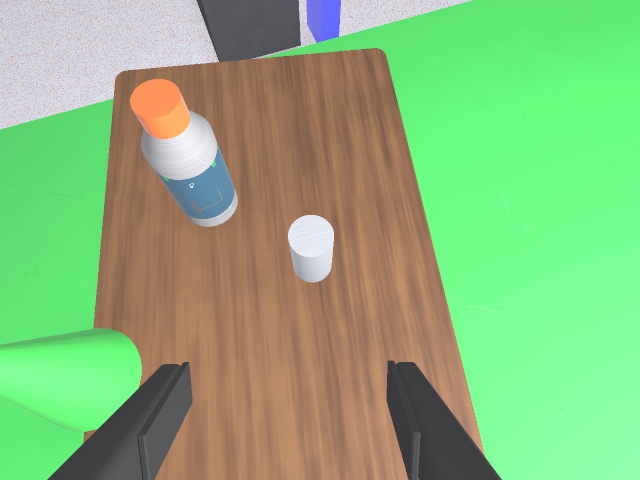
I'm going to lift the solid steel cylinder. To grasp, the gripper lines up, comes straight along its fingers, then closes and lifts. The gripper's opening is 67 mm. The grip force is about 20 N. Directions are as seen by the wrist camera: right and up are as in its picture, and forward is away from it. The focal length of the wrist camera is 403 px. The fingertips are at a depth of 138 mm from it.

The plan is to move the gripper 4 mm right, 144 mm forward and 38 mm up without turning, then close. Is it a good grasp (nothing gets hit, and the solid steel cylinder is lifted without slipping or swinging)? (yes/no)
yes
